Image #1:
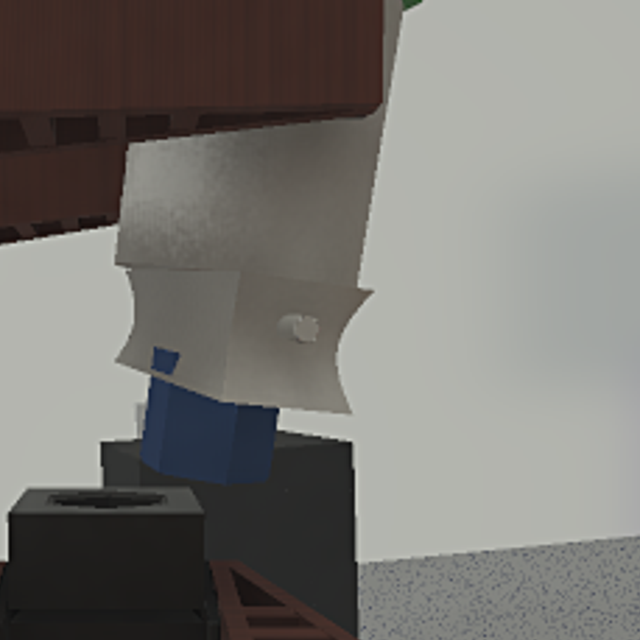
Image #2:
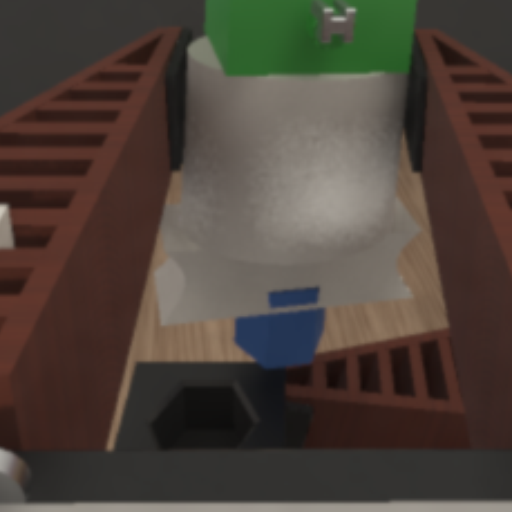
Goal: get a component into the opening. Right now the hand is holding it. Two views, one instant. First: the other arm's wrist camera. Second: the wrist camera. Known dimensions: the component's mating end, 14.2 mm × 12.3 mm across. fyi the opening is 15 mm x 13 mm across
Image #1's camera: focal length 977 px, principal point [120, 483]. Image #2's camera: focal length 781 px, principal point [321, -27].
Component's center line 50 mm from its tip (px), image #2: [303, 26]
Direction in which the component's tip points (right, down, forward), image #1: [-0.13, 0.98, 0.18]
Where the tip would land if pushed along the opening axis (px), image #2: [279, 362]
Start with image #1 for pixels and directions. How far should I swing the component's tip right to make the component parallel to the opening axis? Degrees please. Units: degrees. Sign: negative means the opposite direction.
7
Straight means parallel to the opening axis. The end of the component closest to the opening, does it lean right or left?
It leans left.
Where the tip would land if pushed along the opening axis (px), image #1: [202, 511]
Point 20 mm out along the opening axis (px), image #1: [107, 329]
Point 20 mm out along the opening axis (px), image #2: [196, 307]
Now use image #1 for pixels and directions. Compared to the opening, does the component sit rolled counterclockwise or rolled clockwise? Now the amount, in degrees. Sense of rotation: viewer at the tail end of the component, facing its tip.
Counterclockwise, 15 degrees
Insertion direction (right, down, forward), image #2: [-0.01, 0.94, 0.33]
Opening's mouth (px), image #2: [202, 420]
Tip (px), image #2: [279, 339]
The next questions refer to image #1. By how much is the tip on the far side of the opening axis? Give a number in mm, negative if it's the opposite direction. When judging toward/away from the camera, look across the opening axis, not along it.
-10.3
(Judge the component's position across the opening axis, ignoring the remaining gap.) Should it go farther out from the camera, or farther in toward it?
Farther out from the camera, 10.3 mm.
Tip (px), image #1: [202, 471]
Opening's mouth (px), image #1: [107, 499]
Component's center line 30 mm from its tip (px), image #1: [243, 185]
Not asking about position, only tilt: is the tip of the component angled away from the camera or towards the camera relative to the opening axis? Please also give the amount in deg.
Away, 4 degrees
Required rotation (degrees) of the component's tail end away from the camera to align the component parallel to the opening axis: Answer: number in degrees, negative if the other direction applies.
4
